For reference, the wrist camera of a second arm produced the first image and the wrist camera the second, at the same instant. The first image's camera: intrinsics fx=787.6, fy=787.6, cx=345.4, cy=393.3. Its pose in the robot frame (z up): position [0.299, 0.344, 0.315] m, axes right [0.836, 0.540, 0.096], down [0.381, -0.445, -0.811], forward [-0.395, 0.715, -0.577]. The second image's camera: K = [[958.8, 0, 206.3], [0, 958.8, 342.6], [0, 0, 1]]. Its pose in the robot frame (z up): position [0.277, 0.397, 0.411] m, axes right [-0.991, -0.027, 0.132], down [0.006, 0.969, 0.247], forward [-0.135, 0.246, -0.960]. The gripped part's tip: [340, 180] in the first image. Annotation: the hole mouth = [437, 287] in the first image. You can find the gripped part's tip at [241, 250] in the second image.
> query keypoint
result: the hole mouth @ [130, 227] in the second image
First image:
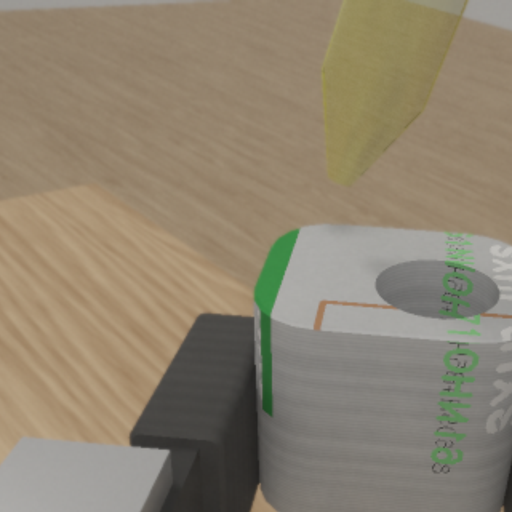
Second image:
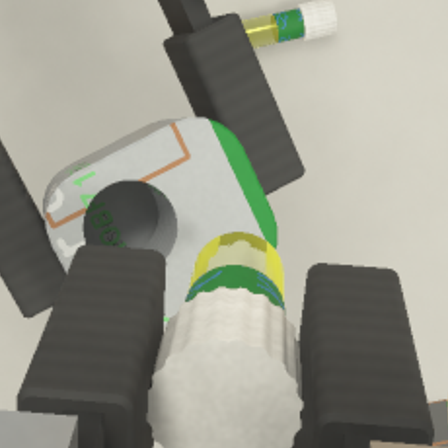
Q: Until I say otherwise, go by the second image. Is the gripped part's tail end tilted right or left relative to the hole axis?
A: Left
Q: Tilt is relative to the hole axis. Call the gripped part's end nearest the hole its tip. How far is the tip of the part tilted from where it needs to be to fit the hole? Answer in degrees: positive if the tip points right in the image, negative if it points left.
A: +14°
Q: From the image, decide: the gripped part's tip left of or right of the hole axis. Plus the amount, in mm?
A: 14.2 mm right
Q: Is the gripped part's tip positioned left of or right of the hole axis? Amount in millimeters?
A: 14.2 mm right
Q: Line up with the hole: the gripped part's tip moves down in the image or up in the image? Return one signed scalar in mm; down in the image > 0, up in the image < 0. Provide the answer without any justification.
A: -2.5
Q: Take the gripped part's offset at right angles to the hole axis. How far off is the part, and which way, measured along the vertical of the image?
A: 2.5 mm toward the bottom
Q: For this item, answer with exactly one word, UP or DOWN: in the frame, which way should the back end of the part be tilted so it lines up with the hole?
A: UP
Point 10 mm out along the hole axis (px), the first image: [447, 198]
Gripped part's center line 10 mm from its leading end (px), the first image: [372, 91]
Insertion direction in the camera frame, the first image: [-0.04, 0.81, 0.58]
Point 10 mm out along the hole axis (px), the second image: [138, 235]
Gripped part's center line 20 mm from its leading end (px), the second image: [235, 303]
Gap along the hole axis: 7.9 mm
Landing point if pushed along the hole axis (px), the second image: [229, 243]
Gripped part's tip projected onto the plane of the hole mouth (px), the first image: [337, 245]
